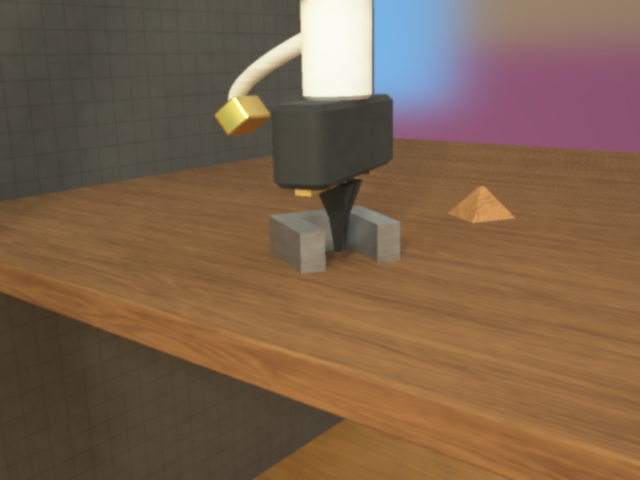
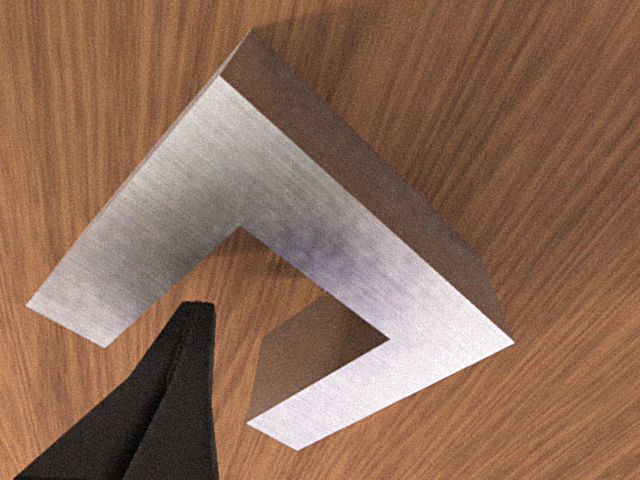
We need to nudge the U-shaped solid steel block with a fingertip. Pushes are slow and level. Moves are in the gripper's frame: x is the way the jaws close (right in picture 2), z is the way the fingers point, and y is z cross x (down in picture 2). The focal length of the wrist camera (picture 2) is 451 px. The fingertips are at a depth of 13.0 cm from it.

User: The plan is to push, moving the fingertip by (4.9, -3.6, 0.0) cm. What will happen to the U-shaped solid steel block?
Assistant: It slides along with almost no turn.

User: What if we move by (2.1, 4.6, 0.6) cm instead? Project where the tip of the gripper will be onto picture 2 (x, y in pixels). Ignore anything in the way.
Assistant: (279, 388)
